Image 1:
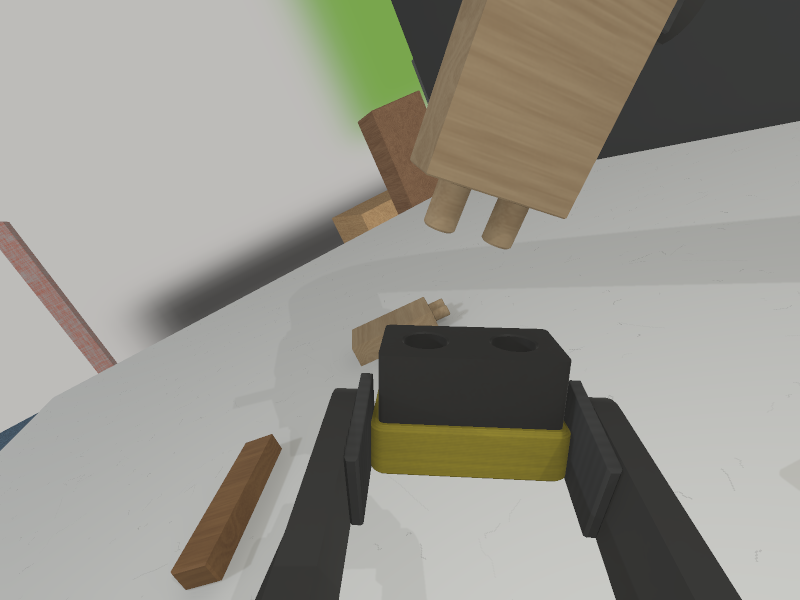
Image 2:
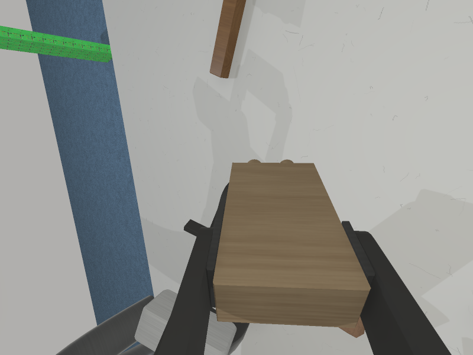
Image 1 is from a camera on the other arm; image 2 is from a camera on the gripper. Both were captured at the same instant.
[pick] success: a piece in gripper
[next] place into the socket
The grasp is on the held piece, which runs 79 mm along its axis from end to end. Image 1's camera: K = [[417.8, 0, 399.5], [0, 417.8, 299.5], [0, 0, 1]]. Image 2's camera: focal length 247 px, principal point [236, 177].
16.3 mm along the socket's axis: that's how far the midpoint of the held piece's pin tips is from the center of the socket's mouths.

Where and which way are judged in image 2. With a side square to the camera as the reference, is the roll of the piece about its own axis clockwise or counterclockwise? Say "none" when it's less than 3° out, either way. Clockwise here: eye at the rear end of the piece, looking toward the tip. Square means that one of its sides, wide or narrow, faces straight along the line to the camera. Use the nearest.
Clockwise
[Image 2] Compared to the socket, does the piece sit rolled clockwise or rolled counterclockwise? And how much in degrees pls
17° counterclockwise
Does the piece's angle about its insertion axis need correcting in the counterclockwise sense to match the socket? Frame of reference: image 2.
No.
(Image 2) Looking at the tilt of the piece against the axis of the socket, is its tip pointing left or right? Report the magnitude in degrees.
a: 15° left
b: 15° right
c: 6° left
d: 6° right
a
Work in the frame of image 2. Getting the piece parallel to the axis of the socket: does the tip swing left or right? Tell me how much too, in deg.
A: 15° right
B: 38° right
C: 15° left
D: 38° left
A
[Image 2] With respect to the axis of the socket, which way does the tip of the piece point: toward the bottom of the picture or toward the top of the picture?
Up
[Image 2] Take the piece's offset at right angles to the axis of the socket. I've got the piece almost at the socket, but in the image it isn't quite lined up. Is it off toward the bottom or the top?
top
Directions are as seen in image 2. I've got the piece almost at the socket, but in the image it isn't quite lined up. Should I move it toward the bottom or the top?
bottom
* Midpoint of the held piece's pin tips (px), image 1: [467, 235]
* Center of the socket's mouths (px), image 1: [469, 341]
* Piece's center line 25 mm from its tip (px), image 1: [507, 139]
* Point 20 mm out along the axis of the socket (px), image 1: [475, 238]
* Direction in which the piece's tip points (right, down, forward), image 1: [-0.32, 0.86, 0.40]
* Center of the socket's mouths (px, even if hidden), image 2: [254, 205]
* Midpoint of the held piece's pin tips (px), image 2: [270, 165]
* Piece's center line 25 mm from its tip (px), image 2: [273, 192]
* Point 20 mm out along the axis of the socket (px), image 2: [245, 219]
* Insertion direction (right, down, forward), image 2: [0.33, -0.29, 0.90]
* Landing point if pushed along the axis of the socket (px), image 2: [275, 159]
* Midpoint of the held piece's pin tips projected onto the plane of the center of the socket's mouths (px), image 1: [464, 295]
